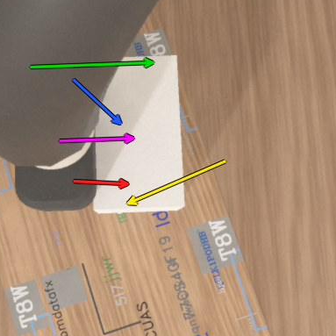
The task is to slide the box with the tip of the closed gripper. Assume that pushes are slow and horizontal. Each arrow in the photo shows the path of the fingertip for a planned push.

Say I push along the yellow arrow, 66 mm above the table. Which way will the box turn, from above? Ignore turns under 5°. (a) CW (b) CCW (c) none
a
